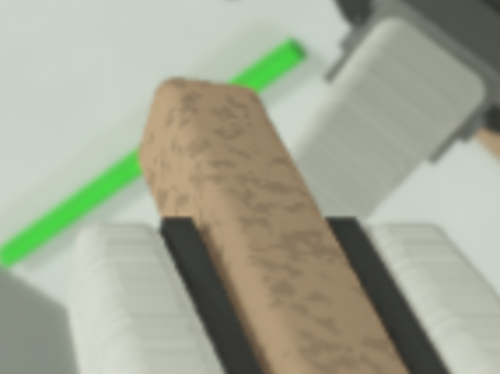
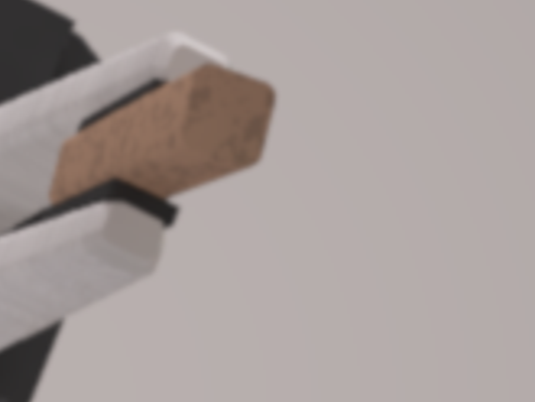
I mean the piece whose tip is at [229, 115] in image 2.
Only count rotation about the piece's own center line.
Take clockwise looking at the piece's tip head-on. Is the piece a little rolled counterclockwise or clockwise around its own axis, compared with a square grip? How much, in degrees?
counterclockwise, 8°
